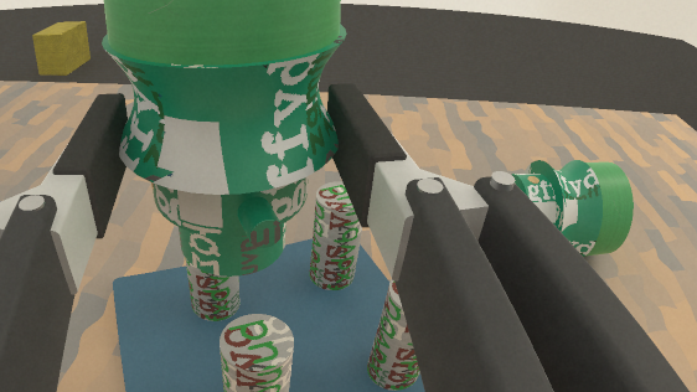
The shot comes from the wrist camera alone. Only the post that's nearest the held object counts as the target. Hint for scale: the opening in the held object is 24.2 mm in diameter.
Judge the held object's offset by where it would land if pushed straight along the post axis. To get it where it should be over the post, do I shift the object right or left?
right
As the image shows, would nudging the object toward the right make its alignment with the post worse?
No
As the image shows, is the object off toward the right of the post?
No
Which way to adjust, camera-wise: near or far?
Near.
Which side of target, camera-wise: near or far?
Far.
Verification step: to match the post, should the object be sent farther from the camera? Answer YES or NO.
NO
